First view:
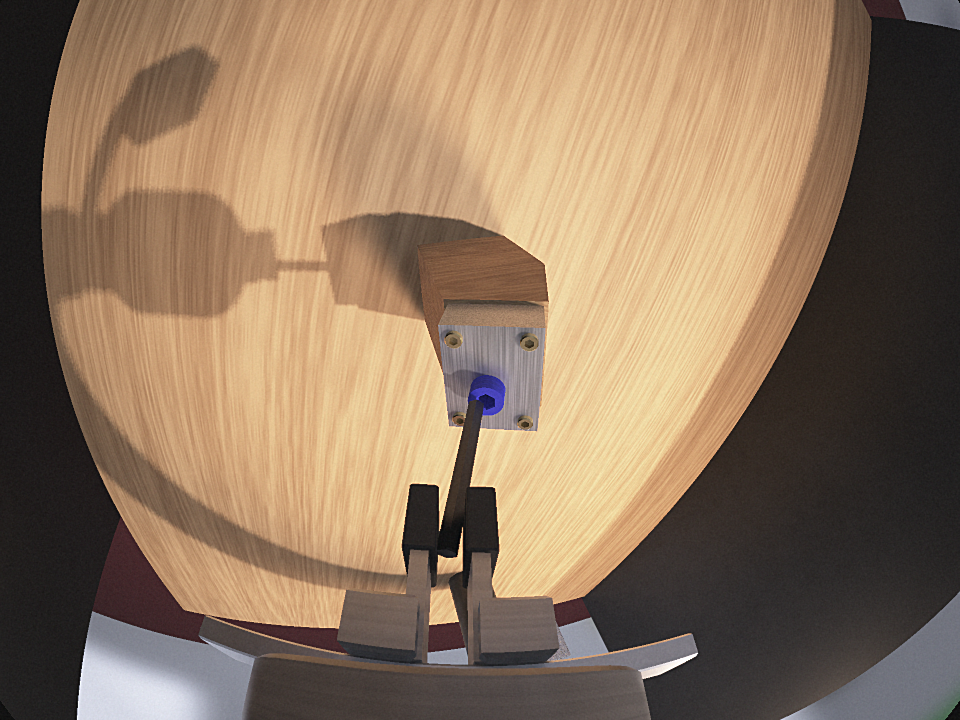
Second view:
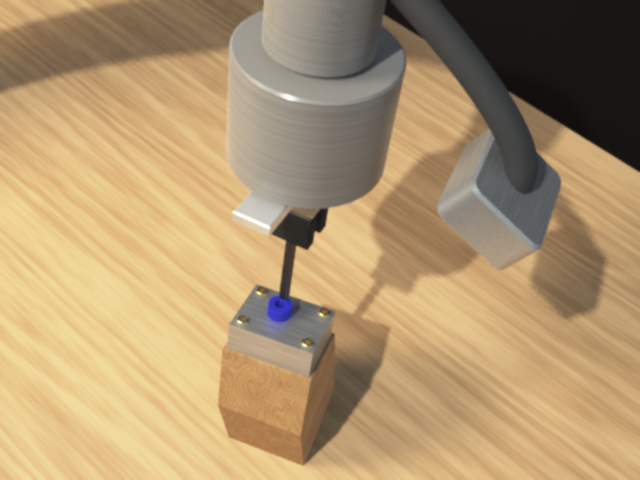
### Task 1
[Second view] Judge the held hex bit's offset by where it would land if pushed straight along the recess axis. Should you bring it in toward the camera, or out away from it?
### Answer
In toward the camera
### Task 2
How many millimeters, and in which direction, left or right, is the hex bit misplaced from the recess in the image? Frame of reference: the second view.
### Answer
1 mm, right
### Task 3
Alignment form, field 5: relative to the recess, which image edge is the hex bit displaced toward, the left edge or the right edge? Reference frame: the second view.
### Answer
Right edge
